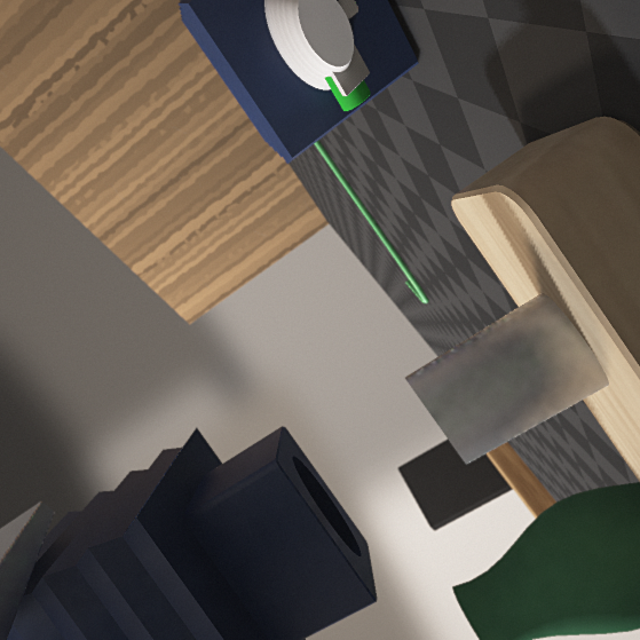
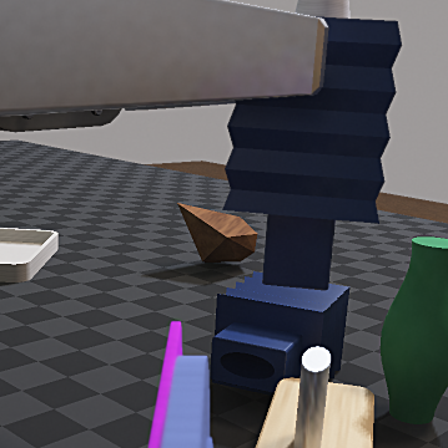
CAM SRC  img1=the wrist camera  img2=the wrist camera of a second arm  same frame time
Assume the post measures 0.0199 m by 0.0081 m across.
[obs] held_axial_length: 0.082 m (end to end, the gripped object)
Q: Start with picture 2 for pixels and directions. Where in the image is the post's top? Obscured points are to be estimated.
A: [316, 358]

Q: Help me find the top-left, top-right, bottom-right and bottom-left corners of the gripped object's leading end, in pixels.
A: [272, 258], [331, 264], [328, 291], [261, 284]

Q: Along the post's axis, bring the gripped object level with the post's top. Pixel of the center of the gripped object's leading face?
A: [290, 355]

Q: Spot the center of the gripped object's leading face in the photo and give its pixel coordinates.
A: [298, 273]

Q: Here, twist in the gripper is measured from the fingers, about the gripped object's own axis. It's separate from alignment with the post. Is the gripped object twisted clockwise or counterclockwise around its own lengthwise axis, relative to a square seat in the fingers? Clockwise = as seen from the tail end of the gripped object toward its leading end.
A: Counterclockwise

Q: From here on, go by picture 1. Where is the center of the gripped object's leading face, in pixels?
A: [326, 505]

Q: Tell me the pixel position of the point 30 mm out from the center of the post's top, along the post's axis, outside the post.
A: [302, 498]

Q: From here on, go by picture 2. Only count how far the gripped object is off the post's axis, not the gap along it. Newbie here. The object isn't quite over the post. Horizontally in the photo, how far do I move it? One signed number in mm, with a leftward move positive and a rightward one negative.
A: -7.4 mm

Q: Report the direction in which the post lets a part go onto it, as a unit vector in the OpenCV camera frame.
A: [-0.06, 0.94, 0.32]

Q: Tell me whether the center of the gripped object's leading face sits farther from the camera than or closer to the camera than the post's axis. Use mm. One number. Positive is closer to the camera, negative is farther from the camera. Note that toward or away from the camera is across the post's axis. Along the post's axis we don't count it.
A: -0.4

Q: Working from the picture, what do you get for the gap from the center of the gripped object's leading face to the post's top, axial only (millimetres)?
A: 24.4

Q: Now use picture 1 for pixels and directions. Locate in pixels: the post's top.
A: [435, 420]

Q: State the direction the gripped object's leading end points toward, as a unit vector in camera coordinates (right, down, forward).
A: [0.80, -0.57, -0.21]

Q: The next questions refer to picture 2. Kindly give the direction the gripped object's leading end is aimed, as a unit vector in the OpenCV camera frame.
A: [-0.06, 0.94, 0.32]

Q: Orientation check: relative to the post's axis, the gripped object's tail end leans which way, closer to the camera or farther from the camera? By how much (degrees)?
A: 0°

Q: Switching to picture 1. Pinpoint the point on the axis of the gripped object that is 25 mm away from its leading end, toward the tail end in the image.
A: [218, 568]

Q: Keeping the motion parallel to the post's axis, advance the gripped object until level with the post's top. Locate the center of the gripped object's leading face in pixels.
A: [446, 436]

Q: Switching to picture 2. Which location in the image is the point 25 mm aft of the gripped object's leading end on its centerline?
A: [306, 183]
